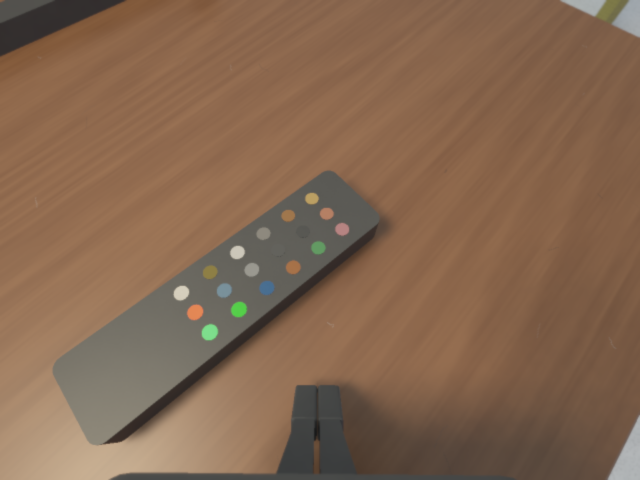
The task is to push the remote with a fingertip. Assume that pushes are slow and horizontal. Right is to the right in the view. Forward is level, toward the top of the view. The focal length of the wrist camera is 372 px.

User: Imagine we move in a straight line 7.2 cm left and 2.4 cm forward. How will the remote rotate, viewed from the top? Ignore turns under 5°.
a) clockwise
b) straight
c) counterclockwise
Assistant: a
